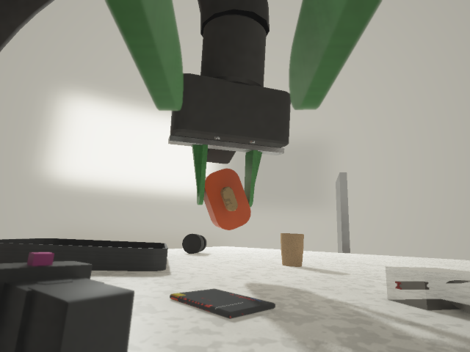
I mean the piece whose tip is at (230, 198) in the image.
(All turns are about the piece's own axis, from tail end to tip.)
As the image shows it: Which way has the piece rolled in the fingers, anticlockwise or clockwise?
Anticlockwise
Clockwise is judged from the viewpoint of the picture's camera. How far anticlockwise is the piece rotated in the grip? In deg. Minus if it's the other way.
23
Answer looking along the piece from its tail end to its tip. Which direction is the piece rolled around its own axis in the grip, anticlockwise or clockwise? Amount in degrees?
23 degrees clockwise
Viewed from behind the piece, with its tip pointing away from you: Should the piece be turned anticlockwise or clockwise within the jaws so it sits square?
Anticlockwise
